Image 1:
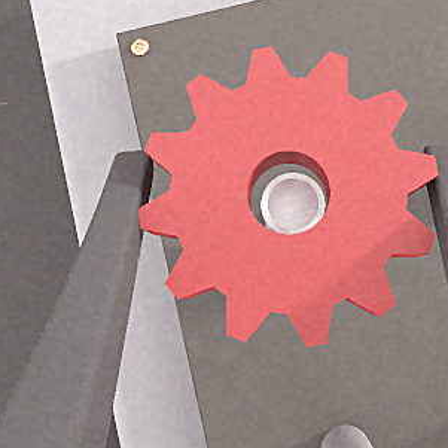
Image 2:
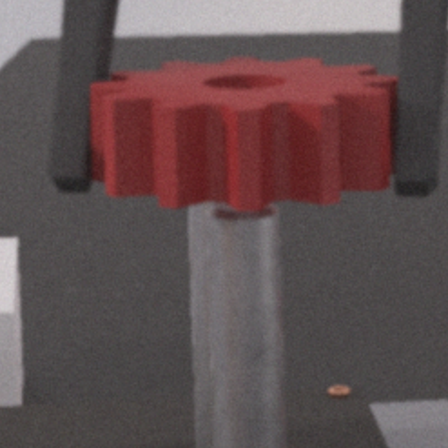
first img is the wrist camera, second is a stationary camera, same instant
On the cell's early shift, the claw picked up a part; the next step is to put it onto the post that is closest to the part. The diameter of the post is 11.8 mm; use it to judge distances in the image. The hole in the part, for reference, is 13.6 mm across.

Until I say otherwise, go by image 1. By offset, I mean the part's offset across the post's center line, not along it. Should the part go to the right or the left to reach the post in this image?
The right

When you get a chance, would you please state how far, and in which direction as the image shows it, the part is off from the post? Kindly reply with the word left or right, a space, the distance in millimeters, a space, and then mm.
left 0.9 mm

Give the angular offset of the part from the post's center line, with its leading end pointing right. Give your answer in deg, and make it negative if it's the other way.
0.5

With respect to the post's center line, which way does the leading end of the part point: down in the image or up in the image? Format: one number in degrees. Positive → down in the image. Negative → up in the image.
0.0

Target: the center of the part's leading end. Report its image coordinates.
(288, 201)

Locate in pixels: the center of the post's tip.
(293, 203)

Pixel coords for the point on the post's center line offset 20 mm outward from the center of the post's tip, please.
(294, 192)

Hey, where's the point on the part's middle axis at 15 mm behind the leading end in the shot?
(288, 192)

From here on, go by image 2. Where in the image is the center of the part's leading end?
(246, 175)

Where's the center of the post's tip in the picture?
(242, 204)

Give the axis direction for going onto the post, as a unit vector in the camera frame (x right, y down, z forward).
[0.03, 1.00, 0.08]

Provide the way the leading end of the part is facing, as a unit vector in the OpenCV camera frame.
[0.02, 1.00, 0.08]

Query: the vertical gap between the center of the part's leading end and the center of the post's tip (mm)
4.7 mm

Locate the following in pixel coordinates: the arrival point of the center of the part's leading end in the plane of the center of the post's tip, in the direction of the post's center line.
(247, 204)

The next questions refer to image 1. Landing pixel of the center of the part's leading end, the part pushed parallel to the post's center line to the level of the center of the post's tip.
(288, 203)

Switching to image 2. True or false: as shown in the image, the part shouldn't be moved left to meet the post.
False
